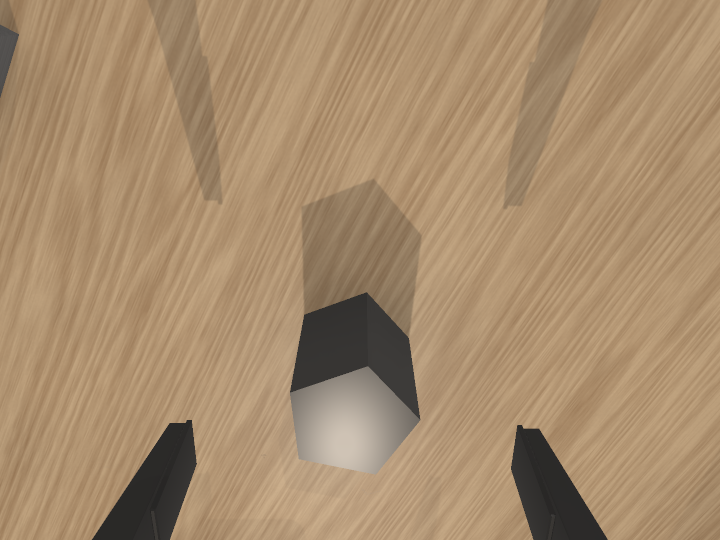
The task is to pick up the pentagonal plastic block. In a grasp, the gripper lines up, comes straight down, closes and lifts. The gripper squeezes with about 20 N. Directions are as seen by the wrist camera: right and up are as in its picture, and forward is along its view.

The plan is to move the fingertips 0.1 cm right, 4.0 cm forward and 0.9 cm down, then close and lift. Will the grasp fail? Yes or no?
Yes

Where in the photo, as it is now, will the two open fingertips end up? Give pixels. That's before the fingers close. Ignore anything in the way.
(236, 434) and (483, 437)

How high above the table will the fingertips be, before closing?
2.0 cm

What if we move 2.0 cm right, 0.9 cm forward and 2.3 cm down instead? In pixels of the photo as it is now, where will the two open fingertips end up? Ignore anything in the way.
(287, 525) and (587, 529)

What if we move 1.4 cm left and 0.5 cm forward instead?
(143, 435) and (450, 440)
